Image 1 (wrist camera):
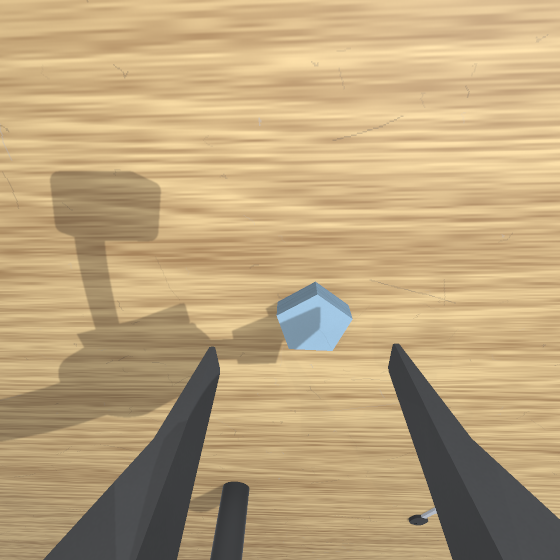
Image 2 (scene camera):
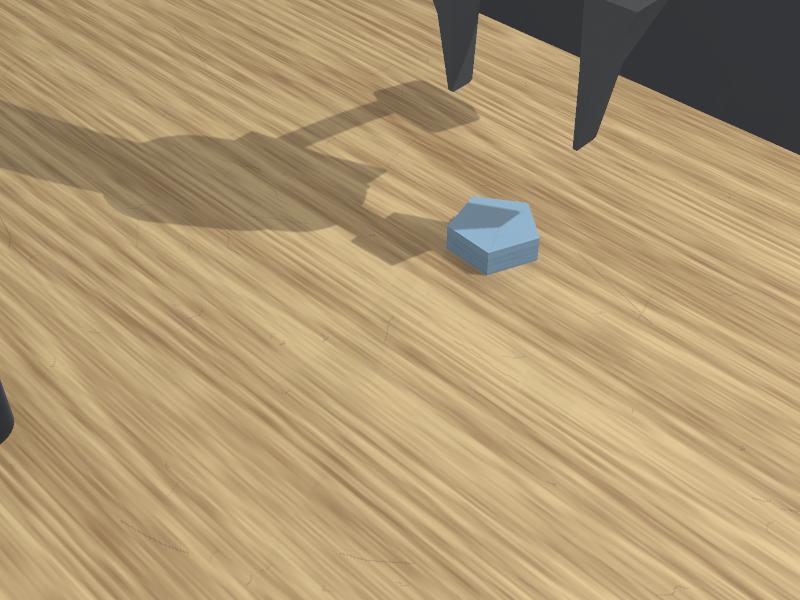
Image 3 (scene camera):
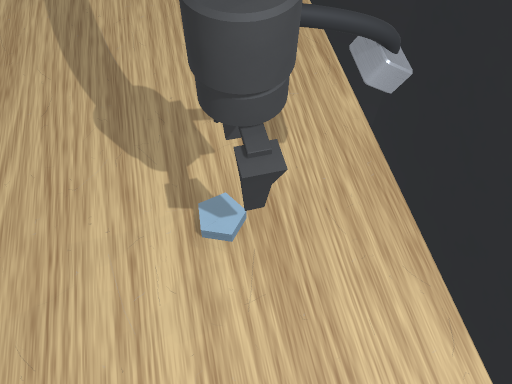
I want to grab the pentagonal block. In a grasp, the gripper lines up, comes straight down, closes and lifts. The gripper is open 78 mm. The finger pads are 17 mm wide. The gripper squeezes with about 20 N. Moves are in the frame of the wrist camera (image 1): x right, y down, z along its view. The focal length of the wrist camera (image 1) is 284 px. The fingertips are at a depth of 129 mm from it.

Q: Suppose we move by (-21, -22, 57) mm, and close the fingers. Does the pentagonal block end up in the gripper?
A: No.

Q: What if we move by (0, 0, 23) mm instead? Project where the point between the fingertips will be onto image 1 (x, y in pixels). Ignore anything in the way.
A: (299, 345)
